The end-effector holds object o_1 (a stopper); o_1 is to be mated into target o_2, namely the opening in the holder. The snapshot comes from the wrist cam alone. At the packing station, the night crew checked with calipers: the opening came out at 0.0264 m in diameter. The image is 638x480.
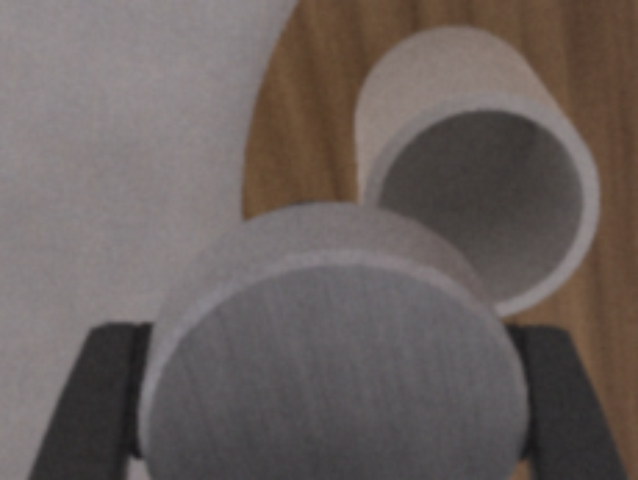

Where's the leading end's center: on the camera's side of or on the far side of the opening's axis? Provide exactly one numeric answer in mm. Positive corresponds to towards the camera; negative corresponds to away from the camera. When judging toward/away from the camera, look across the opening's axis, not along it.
-1.8
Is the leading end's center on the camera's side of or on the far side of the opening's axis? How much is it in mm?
1.8 mm to the far side
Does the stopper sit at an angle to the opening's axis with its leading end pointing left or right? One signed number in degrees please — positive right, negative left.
-4
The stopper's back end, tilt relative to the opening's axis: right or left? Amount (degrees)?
4 degrees right
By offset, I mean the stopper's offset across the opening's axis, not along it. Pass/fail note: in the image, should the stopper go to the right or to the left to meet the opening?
To the right
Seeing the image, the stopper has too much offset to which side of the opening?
The left
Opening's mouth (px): (480, 212)
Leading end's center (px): (313, 276)
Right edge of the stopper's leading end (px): (391, 261)
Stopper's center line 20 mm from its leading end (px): (324, 350)
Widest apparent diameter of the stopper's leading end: 158 px
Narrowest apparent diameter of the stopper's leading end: 145 px
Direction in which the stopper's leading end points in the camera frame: [-0.07, -0.50, 0.86]
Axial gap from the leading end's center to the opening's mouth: 7.7 mm
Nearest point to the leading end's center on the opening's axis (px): (487, 234)
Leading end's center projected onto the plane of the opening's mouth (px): (314, 252)
